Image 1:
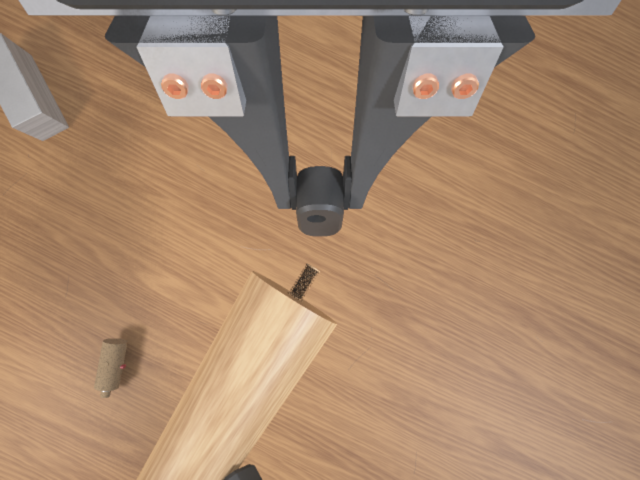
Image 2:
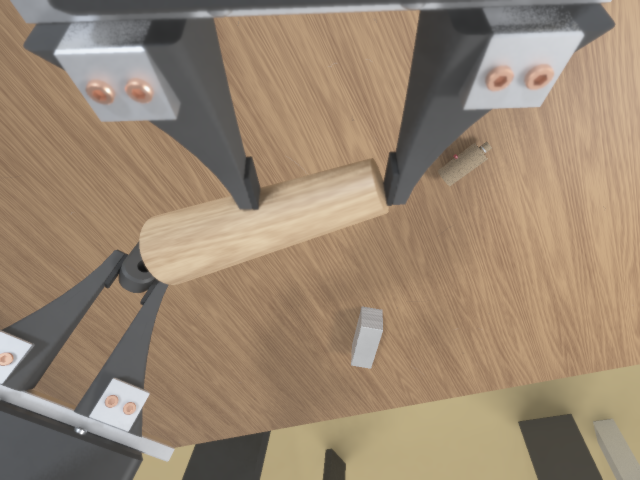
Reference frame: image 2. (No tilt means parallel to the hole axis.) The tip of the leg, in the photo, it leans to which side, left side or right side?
left
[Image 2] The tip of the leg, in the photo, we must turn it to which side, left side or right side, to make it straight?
right
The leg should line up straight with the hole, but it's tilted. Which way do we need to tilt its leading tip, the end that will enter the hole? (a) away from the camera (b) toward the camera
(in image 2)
a
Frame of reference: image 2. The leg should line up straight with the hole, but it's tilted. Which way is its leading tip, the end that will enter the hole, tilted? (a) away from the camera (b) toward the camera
b
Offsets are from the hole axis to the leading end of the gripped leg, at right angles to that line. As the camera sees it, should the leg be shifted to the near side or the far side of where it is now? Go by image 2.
the far side
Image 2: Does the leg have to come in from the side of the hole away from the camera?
No
